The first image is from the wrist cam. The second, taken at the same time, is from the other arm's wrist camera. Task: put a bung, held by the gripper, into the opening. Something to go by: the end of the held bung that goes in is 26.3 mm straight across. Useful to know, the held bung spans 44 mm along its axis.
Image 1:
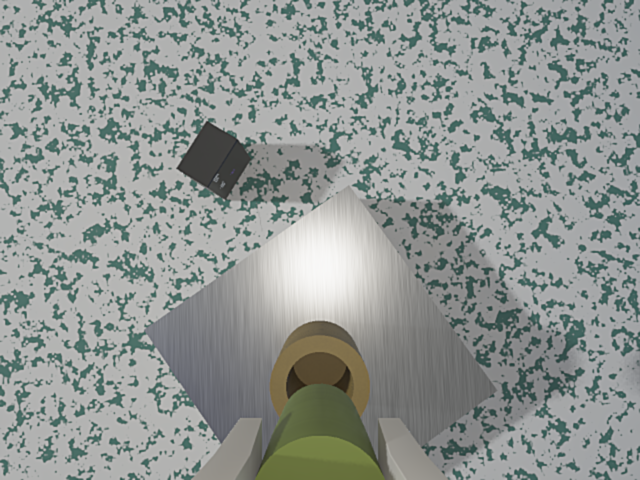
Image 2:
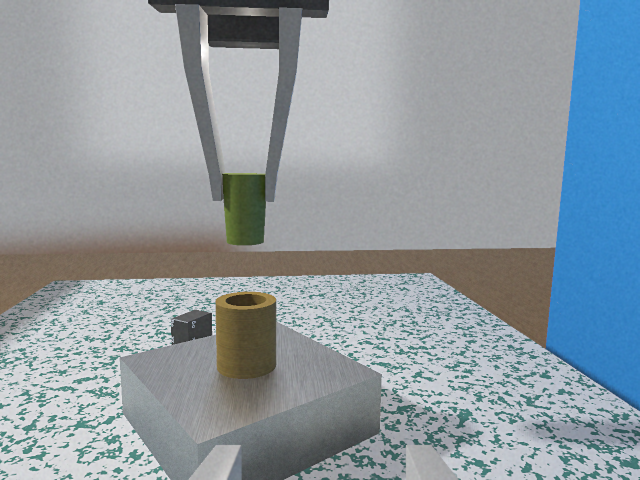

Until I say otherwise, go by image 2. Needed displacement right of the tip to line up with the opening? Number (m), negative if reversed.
0.0000
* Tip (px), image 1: (319, 423)
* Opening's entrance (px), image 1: (319, 386)
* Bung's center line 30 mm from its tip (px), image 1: (319, 473)
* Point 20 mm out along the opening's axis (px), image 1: (319, 403)
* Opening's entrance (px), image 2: (246, 299)
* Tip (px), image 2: (245, 242)
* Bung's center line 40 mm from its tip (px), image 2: (244, 179)
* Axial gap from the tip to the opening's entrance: 0.0387 m
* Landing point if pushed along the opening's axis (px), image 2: (246, 299)
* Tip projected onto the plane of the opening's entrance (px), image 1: (319, 386)
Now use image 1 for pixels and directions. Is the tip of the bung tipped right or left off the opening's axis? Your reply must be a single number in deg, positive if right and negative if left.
0
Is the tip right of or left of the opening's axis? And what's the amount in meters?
0.0000 m
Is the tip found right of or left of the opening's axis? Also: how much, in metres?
0.0000 m
